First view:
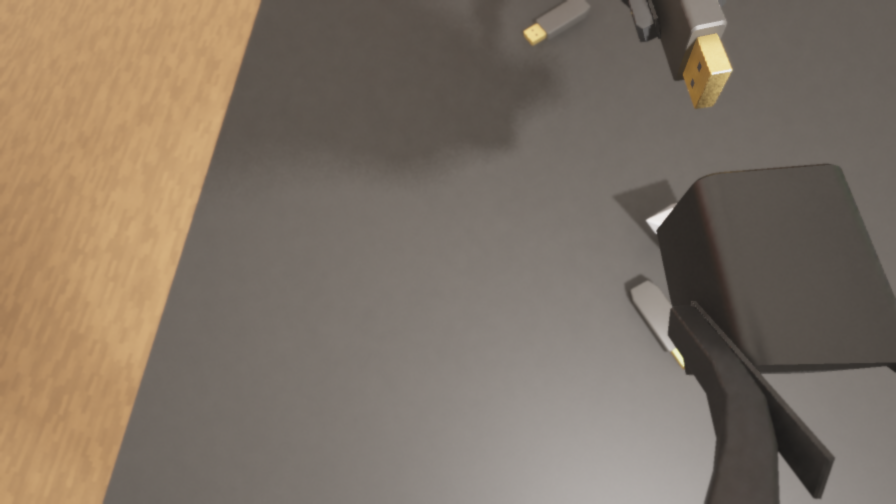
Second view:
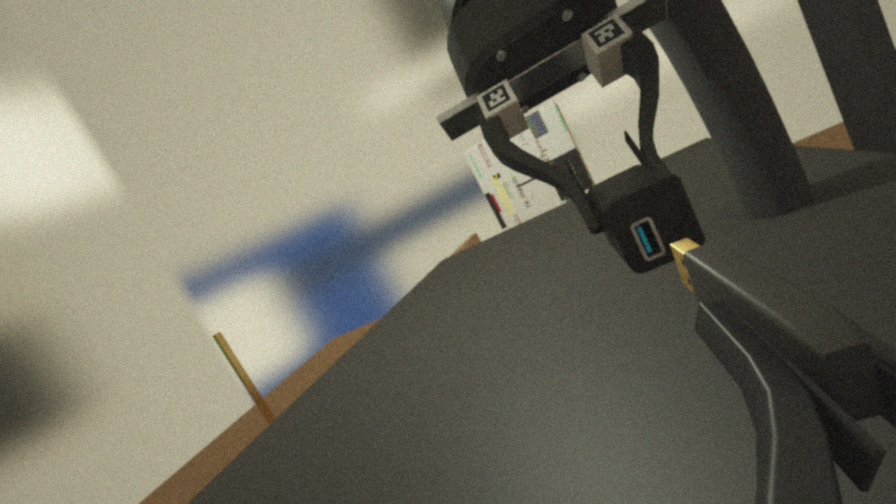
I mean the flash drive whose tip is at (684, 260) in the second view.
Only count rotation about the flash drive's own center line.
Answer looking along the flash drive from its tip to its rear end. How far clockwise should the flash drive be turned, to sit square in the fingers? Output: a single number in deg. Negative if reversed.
-20
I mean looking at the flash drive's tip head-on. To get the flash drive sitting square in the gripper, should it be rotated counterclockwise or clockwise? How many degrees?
counterclockwise, 20°
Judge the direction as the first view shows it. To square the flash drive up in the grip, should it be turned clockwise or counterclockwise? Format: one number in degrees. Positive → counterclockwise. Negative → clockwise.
+20
